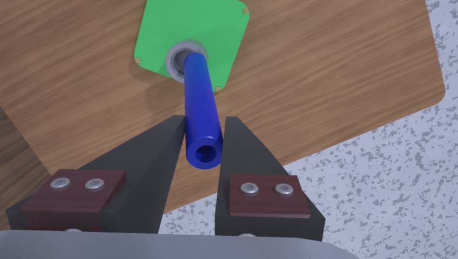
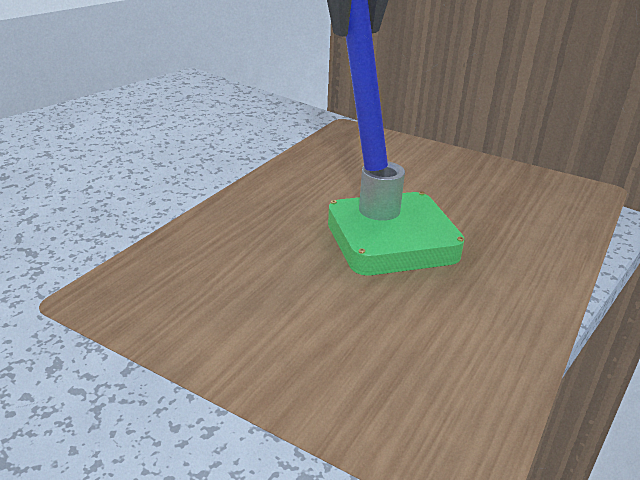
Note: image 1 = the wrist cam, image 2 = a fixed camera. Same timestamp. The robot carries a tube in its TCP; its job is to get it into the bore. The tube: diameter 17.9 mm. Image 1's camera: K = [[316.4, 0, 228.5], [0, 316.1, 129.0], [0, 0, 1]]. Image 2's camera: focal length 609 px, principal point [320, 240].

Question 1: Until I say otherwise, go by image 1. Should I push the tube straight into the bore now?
Not yet. Tilt the tube's rear end 7° left and 10° up in the image, pivoting on its tip. Move the tube 8.4 mm left. Then slide it straight in.
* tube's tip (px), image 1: [195, 63]
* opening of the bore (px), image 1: [185, 63]
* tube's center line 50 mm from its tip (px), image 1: [198, 87]
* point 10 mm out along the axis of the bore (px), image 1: [183, 65]
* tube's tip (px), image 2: [376, 166]
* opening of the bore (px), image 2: [383, 169]
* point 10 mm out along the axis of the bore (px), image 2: [384, 157]
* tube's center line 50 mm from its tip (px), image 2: [367, 101]
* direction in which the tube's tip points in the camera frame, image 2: [0.17, 0.87, 0.47]
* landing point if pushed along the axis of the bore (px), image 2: [375, 172]
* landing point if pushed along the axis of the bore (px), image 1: [196, 62]
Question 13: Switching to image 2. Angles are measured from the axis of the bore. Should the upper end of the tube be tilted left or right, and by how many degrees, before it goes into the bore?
Right, 12 degrees
